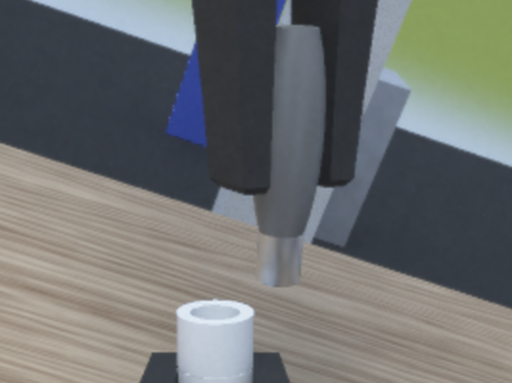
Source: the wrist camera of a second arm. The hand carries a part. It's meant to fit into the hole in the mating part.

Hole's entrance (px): x=215, y=311
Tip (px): x=277, y=279
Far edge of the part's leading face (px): x=277, y=272
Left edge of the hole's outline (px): x=190, y=311
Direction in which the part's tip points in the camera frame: [-0.05, 0.94, 0.33]
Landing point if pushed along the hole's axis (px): x=277, y=299
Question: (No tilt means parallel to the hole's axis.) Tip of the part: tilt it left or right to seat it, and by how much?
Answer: Right by 3°
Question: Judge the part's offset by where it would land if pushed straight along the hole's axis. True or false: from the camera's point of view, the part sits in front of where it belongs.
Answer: False
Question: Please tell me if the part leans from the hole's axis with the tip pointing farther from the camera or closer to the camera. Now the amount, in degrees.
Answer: 4 degrees farther
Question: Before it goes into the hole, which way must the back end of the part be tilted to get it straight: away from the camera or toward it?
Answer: The back end must be tilted 4° away from the camera.
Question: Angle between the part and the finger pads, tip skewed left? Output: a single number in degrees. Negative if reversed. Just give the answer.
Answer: 0
